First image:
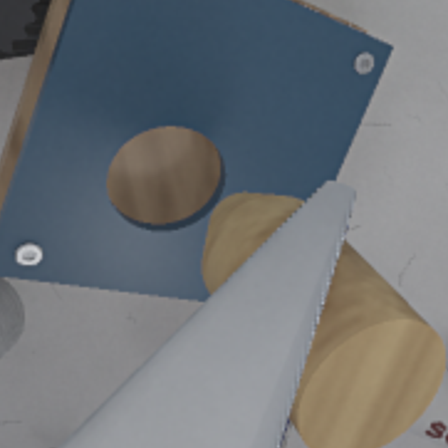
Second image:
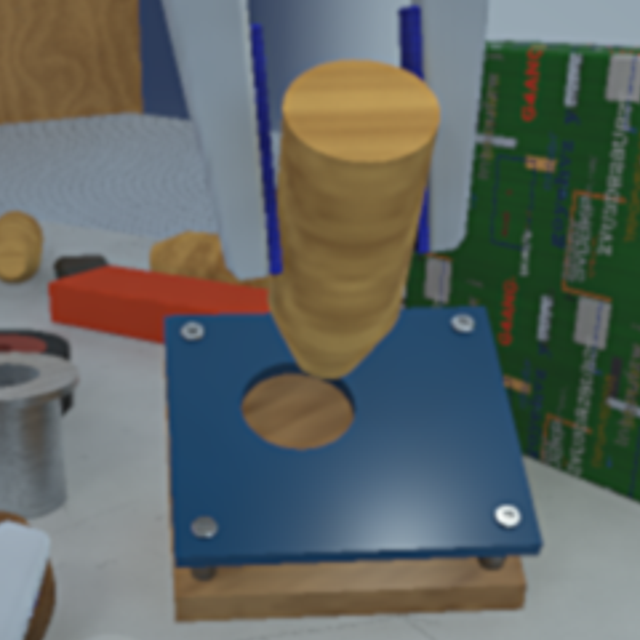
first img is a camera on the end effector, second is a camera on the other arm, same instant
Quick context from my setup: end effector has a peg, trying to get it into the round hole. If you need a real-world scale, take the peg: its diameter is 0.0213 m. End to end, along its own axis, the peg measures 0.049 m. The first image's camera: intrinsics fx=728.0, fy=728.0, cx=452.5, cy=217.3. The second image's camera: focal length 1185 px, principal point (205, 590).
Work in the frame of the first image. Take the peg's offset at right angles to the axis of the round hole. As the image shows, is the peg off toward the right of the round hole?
Yes

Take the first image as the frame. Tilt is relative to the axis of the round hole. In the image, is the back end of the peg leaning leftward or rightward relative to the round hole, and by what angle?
Rightward, 2°

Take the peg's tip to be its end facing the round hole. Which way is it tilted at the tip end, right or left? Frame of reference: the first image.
left

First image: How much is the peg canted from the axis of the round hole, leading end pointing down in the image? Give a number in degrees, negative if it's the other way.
-1
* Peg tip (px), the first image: (240, 220)
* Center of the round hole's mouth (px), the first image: (168, 180)
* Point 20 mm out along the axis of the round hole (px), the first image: (199, 227)
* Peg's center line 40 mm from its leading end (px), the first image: (344, 351)
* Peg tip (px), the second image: (326, 354)
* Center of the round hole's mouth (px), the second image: (298, 404)
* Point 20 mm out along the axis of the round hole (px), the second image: (307, 327)
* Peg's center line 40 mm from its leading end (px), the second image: (354, 162)
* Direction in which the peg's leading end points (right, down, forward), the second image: [-0.01, 0.51, 0.86]
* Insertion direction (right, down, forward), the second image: [-0.01, 0.54, 0.84]
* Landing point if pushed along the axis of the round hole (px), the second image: (315, 430)
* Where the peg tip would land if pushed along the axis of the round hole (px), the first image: (206, 175)
